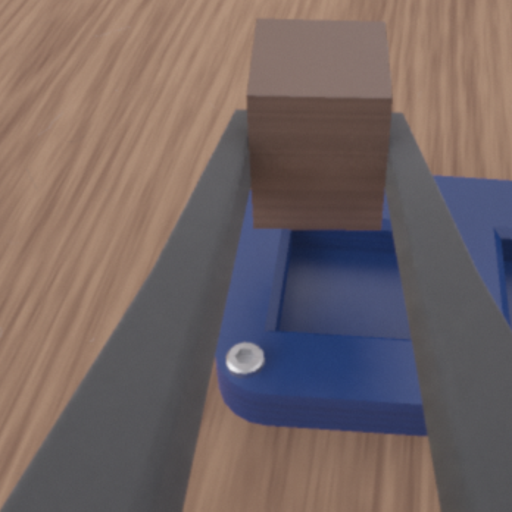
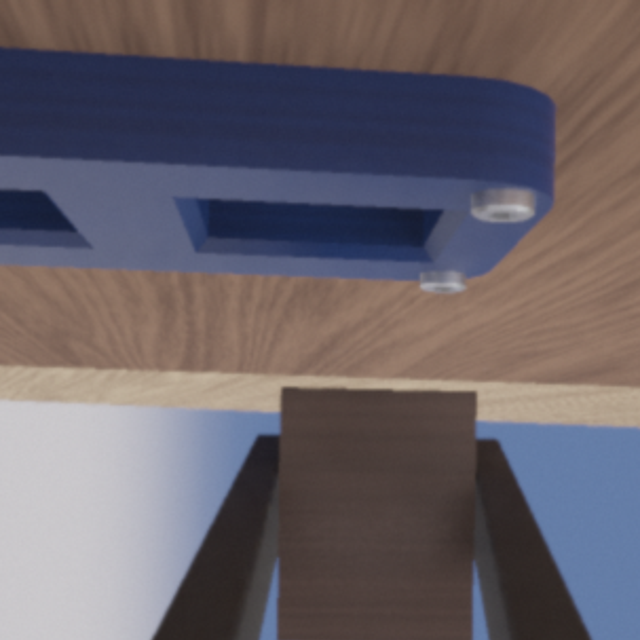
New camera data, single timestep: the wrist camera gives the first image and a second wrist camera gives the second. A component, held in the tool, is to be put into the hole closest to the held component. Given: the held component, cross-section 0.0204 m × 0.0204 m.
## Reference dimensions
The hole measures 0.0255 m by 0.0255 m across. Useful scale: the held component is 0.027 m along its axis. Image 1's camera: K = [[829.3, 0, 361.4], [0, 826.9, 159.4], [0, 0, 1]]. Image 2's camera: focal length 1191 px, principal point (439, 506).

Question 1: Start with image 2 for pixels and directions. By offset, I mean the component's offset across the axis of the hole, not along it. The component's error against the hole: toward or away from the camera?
Away
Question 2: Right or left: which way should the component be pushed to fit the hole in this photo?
It should be pushed to the left.
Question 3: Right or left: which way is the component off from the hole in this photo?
It's off to the right.
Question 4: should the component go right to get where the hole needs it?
no
